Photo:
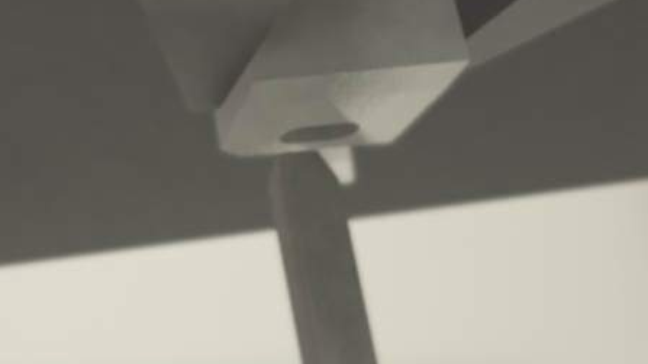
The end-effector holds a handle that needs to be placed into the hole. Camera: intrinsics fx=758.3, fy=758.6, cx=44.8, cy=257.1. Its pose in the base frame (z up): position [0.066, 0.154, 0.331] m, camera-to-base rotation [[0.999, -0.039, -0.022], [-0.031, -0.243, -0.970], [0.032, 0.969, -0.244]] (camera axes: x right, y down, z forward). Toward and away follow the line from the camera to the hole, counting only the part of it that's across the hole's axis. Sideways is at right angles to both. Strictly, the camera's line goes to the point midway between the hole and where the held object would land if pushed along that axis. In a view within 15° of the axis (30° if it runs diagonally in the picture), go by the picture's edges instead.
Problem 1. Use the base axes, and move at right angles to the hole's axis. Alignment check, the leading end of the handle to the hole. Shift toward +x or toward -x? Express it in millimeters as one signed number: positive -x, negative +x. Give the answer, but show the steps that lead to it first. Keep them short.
Move to the right ≈ 3.3 mm, along [0.93, 0.35, -0.06]
Move further from the camera ≈ 17.0 mm, along [0.35, -0.94, -0.01]
x: 3.3 × 0.93 + 17.0 × 0.35 = 9.0 mm
Answer: -9.0

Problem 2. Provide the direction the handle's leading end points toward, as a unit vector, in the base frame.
[-0.09, 0.03, -1.00]

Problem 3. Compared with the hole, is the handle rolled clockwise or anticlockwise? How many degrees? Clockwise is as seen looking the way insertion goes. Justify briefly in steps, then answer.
Across its leading end, its midline runs from [277, 155] to [317, 153]
Matched to the hole, that would run from [276, 156] to [319, 151]
So it's rolled about 11° clockwise
Answer: 11° clockwise

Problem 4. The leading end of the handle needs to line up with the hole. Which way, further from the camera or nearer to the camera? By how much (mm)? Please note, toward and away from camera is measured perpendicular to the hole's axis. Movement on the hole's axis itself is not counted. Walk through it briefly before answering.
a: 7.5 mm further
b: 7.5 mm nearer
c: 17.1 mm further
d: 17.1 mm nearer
Leading end at [297, 154], hole at [319, 133]
Gap along the axis ≈ 8.5 mm
Pushed straight in, it lands at [286, 93]
Its miss has a component of 46.1 px nearer to the camera
Scale that way ≈ 2.7 px/mm
Offset = 46.1 / 2.7 = 17.1 mm
Answer: c

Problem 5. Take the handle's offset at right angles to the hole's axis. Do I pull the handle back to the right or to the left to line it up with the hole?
right

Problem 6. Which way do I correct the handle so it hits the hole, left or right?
right

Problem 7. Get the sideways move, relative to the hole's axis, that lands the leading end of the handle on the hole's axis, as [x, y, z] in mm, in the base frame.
[9.1, -14.8, -0.4]
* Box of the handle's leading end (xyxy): [276, 150, 318, 158]
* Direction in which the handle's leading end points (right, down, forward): [-0.12, -0.97, 0.21]
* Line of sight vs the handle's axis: 73°
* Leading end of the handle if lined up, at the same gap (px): [330, 186]
